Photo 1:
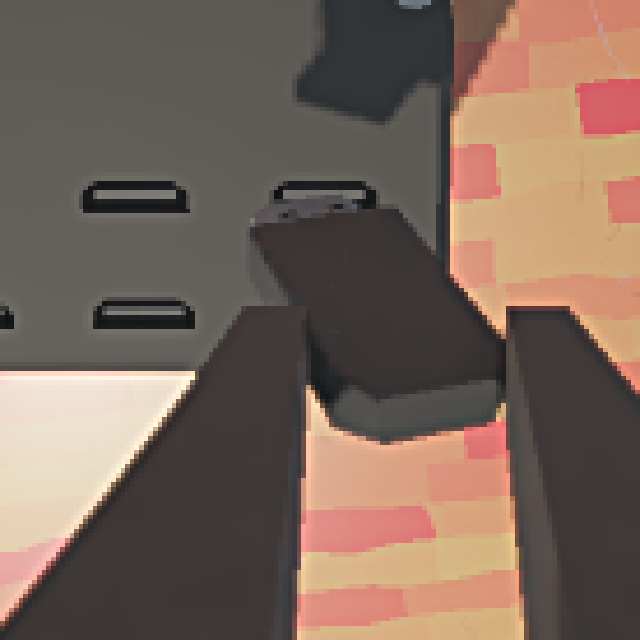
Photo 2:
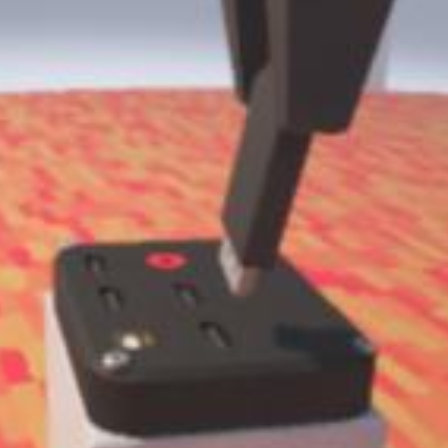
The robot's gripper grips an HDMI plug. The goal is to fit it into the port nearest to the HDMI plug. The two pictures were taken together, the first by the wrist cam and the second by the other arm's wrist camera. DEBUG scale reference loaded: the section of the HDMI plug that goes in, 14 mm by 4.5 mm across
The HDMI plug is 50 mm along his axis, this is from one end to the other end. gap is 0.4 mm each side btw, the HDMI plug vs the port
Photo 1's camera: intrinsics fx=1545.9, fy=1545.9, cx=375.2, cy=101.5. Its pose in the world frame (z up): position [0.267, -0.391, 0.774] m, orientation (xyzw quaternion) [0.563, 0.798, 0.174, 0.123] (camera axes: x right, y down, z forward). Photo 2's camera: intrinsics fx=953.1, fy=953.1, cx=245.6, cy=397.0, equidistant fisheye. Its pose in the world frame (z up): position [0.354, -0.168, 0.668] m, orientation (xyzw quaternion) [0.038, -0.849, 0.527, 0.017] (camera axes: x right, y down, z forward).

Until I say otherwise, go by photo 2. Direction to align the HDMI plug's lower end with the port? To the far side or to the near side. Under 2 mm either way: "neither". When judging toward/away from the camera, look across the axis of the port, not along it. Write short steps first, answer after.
Photo 2: tip at [236, 276], port at [216, 334]
Photo 1: tip at [304, 213], port at [323, 196]
Let g be the gap along the axis, d the offset away from photo 2's camera, and s the offset to the right in photo 2
s ≈ 3.5 mm
In photo 2 it looks 13.0 mm out along the axis: 0.92 g + 0.39 d = 13.0
In photo 1 it looks -2.4 mm across the axis (right is positive): -0.97 d + 0.23 s = -2.4
Solving: g = 12.7 mm, d = 3.3 mm
=> Near side

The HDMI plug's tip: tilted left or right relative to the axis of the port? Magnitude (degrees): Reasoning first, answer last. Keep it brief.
Tip at [236, 276]
30 mm back along its center line: [268, 160]
If it were straight, that would be at [245, 143]
The difference has a component of 23.4 px right
At about 4.84 px/mm, that's 23.4 / 4.84 = 4.8 mm
Its tail end leans asin(4.8 / 30) = 9° that way, so its tip points left
=> 9° left

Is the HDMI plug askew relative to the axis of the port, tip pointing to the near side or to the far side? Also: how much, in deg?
16° to the far side
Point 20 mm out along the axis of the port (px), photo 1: [319, 271]
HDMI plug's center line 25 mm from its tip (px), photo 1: [362, 299]
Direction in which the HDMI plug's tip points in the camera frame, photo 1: [-0.31, -0.33, 0.89]
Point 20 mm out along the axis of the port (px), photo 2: [222, 248]
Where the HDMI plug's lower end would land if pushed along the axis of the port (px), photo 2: [232, 329]
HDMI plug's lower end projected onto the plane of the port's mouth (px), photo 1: [307, 168]

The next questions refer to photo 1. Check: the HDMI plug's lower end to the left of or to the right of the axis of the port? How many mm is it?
2.5 mm left

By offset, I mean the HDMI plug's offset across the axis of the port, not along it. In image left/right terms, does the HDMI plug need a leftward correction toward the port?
No
